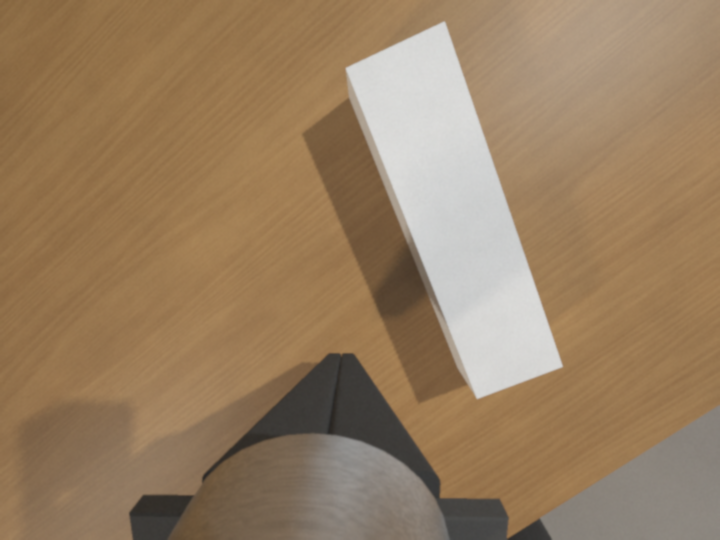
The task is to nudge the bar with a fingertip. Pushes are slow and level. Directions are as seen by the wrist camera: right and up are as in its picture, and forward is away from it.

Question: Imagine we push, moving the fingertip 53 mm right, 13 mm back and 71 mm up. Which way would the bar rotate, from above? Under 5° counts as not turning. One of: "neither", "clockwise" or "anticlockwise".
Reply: neither

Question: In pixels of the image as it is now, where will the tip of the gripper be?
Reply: [453, 221]

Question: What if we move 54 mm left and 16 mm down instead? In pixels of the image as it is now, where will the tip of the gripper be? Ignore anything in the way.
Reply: [235, 397]

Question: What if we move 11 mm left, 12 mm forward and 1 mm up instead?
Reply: [321, 357]

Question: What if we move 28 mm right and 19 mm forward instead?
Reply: [393, 355]

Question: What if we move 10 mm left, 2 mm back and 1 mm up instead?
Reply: [321, 365]

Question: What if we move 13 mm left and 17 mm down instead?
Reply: [316, 400]
